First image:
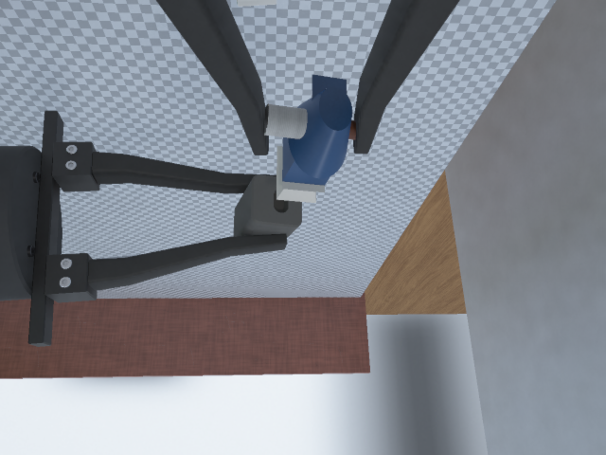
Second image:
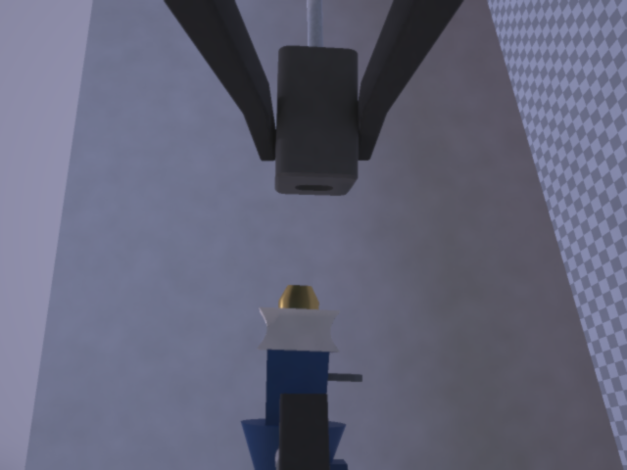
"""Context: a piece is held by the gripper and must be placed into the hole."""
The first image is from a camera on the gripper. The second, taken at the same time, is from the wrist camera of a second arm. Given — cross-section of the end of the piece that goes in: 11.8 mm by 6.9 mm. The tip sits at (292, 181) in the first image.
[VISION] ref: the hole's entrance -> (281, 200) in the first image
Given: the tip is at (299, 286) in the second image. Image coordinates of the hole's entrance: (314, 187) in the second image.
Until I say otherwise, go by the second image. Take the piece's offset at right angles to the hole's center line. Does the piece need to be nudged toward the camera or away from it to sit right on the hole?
Away from it

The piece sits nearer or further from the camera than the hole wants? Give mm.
Nearer, 5 mm.

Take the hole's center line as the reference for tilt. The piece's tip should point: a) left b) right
a

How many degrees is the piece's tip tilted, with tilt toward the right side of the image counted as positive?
2°

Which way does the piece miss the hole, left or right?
left

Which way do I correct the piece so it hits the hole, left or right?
right

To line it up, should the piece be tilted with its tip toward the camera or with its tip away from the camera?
Tilt it 5° with its tip toward the camera.

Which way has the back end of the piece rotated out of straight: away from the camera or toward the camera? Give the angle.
Toward the camera, 5°
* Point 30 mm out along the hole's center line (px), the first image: (302, 173)
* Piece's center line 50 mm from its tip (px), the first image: (329, 119)
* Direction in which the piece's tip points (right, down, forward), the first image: [-0.25, 0.29, 0.92]
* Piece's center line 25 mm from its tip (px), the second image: (295, 375)
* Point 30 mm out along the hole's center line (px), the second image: (313, 285)
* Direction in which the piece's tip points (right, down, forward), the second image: [0.04, -0.97, 0.24]
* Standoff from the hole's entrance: 31 mm
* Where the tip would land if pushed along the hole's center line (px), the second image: (301, 183)
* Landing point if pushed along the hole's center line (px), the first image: (271, 208)

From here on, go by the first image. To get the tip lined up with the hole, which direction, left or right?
Right
